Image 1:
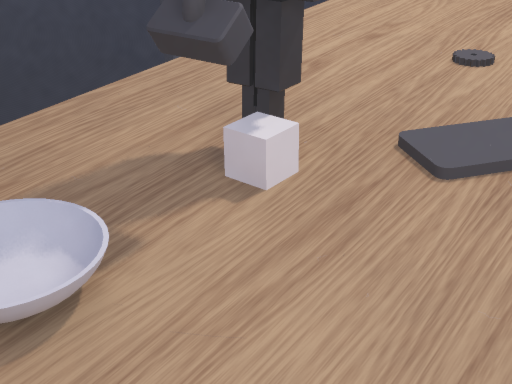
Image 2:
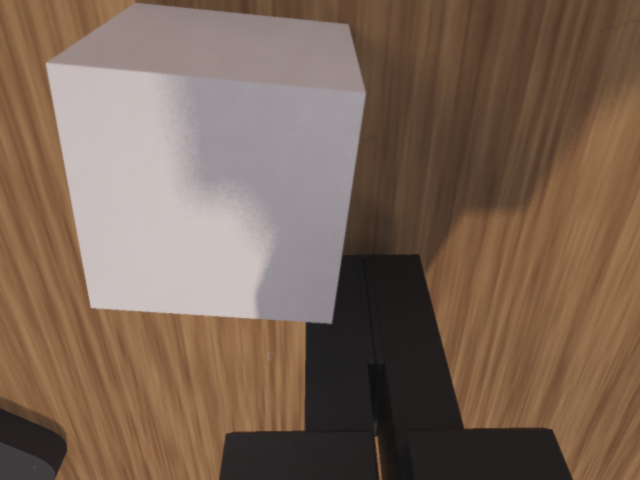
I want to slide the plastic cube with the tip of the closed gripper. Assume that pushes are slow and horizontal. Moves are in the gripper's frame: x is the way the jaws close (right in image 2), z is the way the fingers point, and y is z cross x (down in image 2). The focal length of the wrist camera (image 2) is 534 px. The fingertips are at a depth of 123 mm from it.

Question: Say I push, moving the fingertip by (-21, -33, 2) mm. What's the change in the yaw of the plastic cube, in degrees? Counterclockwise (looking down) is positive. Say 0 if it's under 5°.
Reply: 6

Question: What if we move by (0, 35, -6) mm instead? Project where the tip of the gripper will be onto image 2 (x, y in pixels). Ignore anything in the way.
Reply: (356, 408)

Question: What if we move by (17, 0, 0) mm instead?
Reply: (433, 291)

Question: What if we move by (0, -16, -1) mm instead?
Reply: (366, 236)

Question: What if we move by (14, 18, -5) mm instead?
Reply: (418, 360)
